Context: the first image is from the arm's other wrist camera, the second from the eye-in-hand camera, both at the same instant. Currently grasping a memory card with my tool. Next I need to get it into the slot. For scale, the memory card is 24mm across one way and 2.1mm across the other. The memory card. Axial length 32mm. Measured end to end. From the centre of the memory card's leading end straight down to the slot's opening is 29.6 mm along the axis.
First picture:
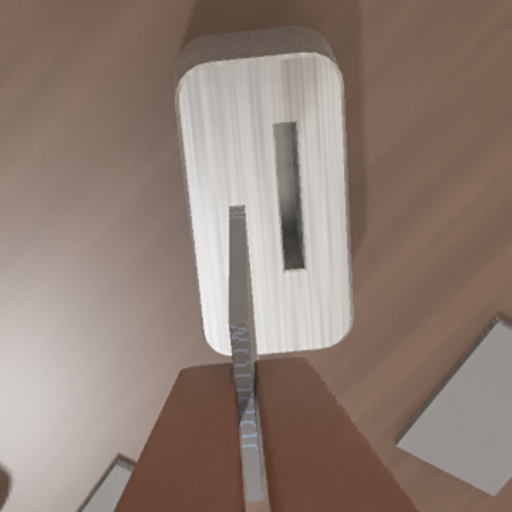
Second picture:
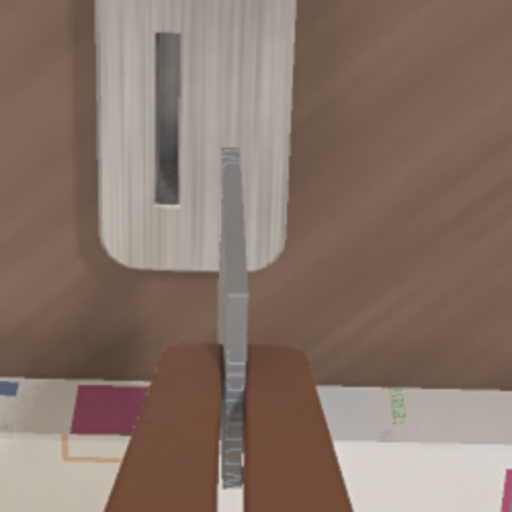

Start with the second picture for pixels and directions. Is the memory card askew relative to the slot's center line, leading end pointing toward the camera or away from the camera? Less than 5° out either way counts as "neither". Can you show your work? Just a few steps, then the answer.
Leading end at (228, 237)
30 mm back along its center line: (234, 384)
If it were straight, that would be at (222, 382)
The difference has a component of 1.7 px away from the camera
At about 8.13 px/mm, that's 1.7 / 8.13 = 0.2 mm
Its rear end leans asin(0.2 / 30) = 0° that way
So: neither
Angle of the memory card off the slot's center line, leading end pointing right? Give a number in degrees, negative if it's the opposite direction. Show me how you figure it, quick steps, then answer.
Leading end at (228, 237)
30 mm back along its center line: (234, 384)
If it were straight, that would be at (222, 382)
The difference has a component of 11.7 px right
At about 9.81 px/mm, that's 11.7 / 9.81 = 1.2 mm
Its rear end leans asin(1.2 / 30) = 2° that way, so its leading end points left
So: -2
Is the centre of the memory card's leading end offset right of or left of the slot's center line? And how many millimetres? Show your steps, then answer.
Leading end at (228, 237), slot at (166, 122)
Gap along the axis ≈ 29.6 mm
Pushed straight in, it lands at (232, 129)
Its miss has a component of 66.0 px right
Scale that way ≈ 7.53 px/mm
Offset = 66.0 / 7.53 = 8.8 mm
So: Right, 8.8 mm
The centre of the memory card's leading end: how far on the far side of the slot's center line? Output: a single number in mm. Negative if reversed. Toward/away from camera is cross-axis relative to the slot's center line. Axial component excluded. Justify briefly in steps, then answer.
The second picture: leading end at (228, 237), slot at (166, 122)
The first picture: leading end at (244, 286), slot at (290, 199)
Let g be the gap along the axis, d the offset away from the second picture's camera, and s the offset to the right in the second picture
s ≈ 8.8 mm
In the second picture it looks 12.6 mm out along the axis: 0.43 g + 0.9 d - 0.04 s = 12.6
In the first picture it looks 10.1 mm out along the axis: 0.4 g - 0.9 d - 0.17 s = 10.1
Solving: g = 29.6 mm, d = 0.3 mm
So: 0.3
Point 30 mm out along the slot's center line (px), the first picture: (309, 286)
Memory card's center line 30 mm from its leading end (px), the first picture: (247, 406)
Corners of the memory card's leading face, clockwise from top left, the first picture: (228, 205), (244, 204), (258, 361), (243, 362)
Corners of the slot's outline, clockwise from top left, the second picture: (154, 33), (180, 34), (178, 205), (154, 205)
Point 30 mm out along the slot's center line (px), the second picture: (153, 232)
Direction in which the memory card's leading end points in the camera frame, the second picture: [-0.07, -0.49, 0.87]
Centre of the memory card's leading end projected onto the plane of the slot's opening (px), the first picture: (235, 200)
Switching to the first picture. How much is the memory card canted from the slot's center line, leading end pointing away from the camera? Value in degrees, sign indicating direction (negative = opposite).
1
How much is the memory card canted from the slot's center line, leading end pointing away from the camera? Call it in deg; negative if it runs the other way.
1
